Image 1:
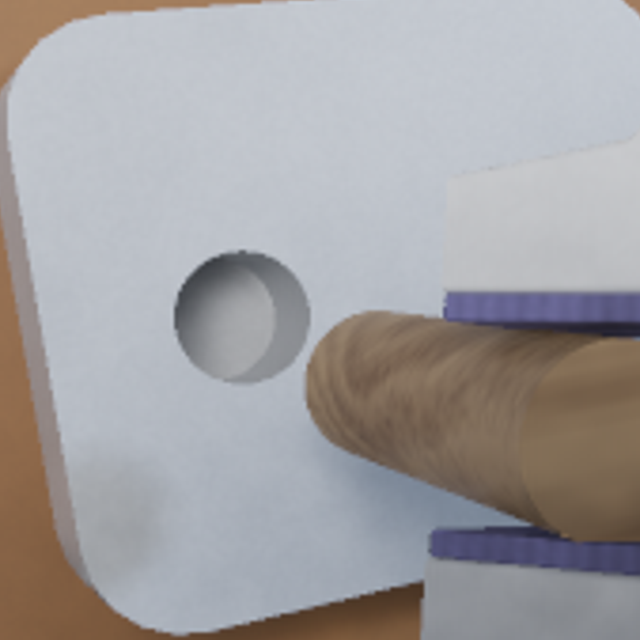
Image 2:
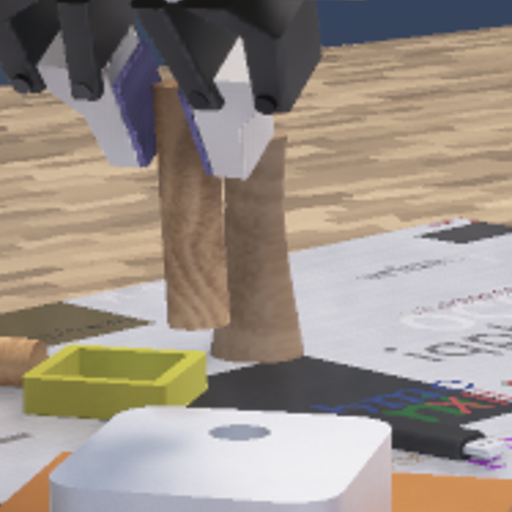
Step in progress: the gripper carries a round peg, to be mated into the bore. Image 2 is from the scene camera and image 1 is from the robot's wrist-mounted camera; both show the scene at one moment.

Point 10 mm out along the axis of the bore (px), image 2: (238, 388)
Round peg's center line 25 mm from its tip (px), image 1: (471, 407)
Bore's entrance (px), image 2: (239, 432)
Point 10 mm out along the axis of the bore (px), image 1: (266, 316)
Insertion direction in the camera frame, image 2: [0.06, 0.98, 0.20]
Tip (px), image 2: (198, 324)
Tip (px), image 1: (378, 384)
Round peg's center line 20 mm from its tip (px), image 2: (193, 233)
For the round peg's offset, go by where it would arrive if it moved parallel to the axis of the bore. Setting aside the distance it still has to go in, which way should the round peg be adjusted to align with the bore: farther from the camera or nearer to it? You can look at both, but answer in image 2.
Farther
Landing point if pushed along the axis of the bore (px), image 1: (307, 378)
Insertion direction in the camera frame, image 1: [-0.48, 0.01, 0.88]
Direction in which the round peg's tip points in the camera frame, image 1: [-0.48, -0.04, 0.88]
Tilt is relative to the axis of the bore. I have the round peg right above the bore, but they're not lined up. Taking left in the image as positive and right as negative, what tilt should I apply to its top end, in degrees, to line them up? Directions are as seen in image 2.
-2°
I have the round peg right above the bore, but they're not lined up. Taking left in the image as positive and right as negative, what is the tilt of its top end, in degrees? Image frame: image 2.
2°
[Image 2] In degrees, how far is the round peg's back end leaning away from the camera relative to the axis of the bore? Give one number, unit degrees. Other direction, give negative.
1
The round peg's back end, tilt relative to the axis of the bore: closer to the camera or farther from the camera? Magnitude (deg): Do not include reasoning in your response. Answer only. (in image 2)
1° farther
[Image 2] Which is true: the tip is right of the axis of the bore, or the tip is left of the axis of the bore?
Left
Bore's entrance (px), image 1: (243, 317)
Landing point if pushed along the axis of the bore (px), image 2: (201, 436)
